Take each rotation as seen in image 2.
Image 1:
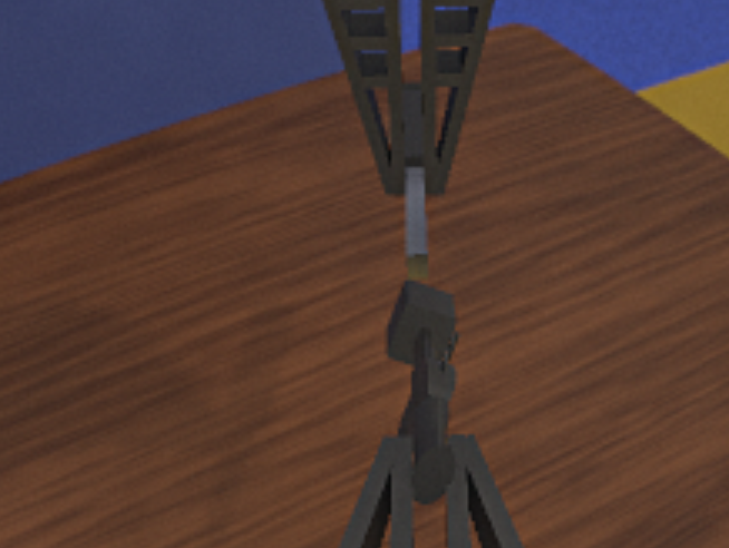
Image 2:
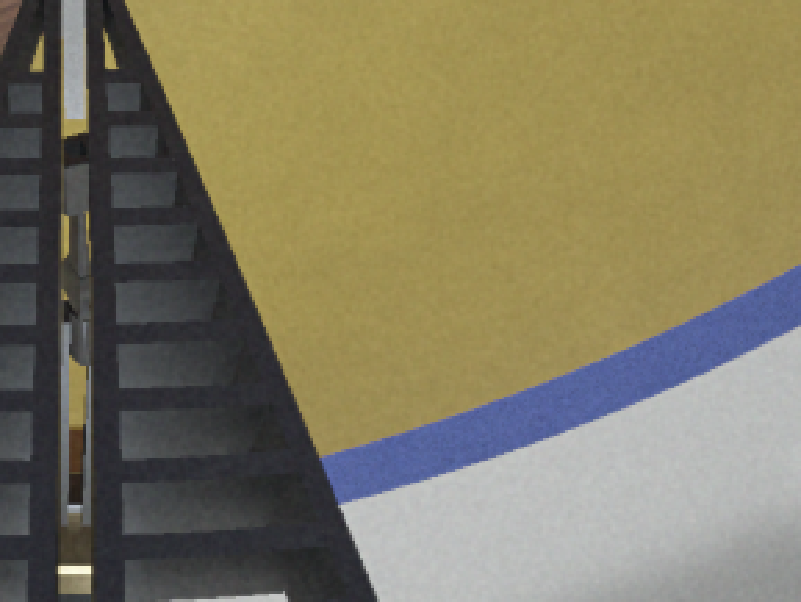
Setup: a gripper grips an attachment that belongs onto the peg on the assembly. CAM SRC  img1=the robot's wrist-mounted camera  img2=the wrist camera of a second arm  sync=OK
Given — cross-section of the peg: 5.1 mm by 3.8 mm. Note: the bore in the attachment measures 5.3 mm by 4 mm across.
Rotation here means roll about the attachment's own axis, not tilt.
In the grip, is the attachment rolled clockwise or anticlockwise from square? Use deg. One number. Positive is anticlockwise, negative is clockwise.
21
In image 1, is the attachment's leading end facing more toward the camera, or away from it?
Away
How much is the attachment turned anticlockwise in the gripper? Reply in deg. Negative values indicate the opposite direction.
21
